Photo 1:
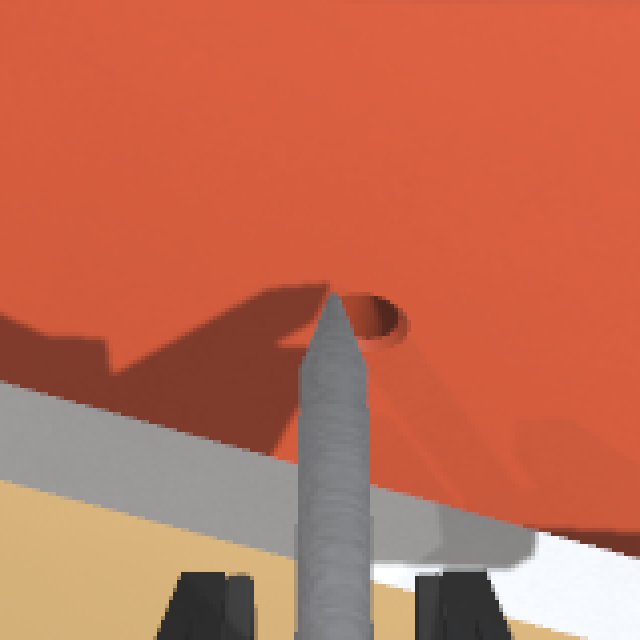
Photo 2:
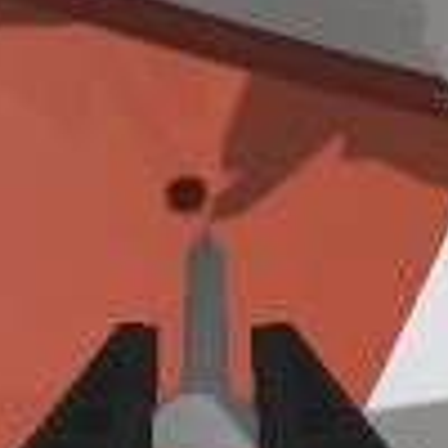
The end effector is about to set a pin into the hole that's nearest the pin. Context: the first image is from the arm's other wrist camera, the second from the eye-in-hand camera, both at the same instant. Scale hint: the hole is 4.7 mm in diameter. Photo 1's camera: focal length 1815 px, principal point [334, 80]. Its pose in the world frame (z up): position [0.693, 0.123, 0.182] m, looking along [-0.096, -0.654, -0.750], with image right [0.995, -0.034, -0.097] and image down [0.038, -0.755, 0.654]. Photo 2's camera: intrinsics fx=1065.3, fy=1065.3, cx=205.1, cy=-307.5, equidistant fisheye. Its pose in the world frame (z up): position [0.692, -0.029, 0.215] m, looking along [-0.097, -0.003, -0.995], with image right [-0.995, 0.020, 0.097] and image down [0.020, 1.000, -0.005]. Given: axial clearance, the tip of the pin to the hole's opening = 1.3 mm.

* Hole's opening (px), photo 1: [364, 323]
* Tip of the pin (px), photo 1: [334, 295]
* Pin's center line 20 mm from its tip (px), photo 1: [334, 552]
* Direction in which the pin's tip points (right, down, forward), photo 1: [0.00, -0.65, 0.76]
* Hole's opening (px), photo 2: [188, 195]
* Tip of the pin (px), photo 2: [205, 229]
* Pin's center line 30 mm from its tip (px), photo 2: [205, 376]
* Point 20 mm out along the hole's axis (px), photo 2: [205, 280]
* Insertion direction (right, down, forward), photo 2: [-0.10, 0.01, 1.00]
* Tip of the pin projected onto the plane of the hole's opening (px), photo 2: [204, 224]
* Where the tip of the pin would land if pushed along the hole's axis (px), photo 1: [336, 281]

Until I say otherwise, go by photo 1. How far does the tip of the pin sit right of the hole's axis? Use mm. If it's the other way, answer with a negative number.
-2.2

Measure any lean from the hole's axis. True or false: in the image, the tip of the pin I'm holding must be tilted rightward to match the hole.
True

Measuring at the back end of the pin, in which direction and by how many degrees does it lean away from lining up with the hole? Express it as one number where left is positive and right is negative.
-5.5°

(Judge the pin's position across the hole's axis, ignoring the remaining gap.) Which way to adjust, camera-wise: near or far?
Far.

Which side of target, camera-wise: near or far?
Near.
